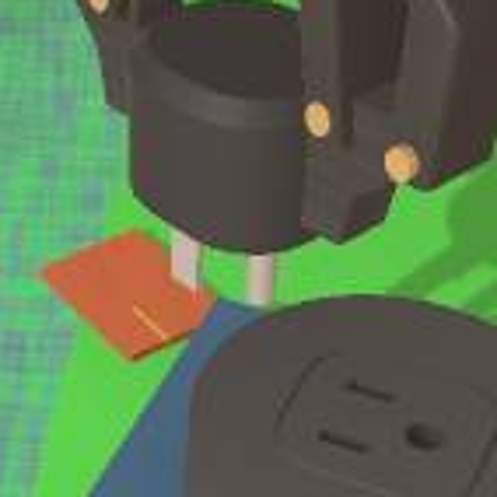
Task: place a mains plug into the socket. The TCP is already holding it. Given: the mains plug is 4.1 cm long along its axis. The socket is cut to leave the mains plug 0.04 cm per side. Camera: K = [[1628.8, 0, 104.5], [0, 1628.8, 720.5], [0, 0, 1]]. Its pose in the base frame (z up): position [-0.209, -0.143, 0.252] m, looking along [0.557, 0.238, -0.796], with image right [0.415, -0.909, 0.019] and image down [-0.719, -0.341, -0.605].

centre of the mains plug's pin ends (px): (236, 283)
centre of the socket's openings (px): (389, 424)
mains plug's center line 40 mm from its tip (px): (247, 51)
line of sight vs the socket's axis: 49°
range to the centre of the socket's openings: 26.0 cm
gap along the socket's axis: 2 mm
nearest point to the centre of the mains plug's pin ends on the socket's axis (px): (391, 412)
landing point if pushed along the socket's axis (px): (234, 294)

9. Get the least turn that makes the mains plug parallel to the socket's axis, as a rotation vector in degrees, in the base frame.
[3, -2, 0]

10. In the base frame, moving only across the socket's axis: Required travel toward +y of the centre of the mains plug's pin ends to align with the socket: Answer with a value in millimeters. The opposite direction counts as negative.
-33

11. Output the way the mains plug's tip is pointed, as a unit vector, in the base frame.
[-0.03, -0.06, -1.00]

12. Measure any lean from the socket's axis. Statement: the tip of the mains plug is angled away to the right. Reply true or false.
true

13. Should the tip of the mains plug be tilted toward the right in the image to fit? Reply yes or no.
no

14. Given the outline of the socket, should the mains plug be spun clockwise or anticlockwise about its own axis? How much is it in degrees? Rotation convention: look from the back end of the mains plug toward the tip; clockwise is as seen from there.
anticlockwise, 26°

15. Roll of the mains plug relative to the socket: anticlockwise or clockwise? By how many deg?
clockwise, 26°

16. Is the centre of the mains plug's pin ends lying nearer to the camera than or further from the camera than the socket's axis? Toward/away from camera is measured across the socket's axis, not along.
further

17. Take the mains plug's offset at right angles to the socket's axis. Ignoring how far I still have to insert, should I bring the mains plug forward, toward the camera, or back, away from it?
I should bring it forward.

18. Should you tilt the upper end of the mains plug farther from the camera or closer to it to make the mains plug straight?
closer

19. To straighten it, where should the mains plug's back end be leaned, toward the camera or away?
It should be leaned toward the camera.

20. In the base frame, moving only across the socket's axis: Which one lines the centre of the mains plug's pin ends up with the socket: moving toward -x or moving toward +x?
-x

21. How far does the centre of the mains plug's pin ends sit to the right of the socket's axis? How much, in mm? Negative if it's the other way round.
-27

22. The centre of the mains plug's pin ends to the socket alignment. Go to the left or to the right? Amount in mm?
right, 27 mm
